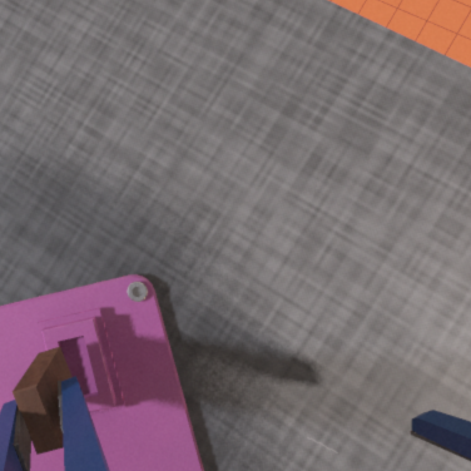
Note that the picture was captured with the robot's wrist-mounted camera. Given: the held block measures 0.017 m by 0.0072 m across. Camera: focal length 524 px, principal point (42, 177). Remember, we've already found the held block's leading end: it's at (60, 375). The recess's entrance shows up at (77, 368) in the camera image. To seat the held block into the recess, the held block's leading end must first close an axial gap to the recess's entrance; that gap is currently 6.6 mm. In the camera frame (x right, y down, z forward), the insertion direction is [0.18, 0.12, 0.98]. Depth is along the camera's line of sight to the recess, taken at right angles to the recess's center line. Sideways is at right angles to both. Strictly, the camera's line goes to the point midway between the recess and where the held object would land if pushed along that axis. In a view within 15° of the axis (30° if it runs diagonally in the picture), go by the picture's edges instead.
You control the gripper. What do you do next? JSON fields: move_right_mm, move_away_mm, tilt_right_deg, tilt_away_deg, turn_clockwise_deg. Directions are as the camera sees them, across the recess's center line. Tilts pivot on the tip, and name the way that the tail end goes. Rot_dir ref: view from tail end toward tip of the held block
{"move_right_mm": 3.5, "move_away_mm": -3.0, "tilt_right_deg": -1, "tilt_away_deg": -12, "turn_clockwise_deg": 6}
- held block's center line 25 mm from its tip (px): (37, 418)
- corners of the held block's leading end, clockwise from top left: (40, 353), (59, 347), (79, 398), (60, 403)
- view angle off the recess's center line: 15 degrees
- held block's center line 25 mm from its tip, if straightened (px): (45, 400)
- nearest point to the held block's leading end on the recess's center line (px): (75, 373)
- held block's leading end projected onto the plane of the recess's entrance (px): (63, 370)
